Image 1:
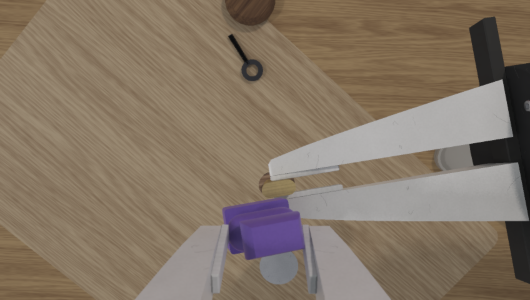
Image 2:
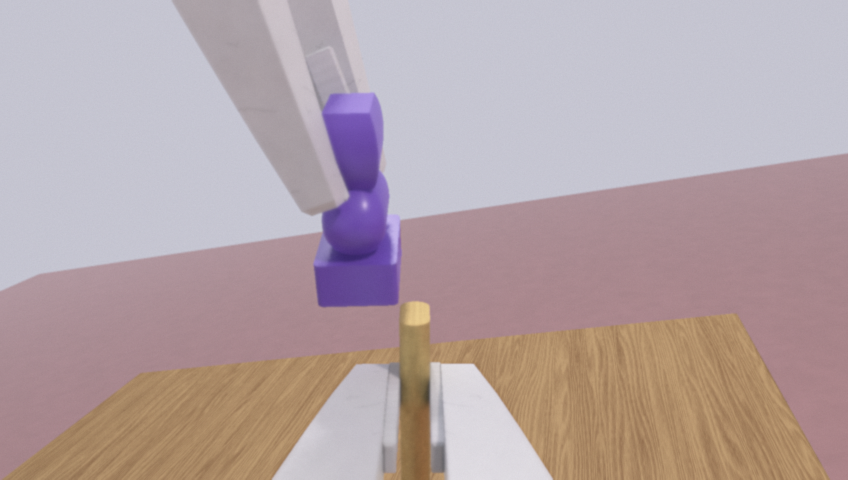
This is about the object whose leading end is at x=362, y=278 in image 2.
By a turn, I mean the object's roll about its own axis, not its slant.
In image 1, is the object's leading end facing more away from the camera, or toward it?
away

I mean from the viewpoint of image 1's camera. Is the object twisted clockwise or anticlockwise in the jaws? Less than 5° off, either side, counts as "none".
anticlockwise

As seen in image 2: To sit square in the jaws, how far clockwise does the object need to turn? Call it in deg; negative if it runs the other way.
9
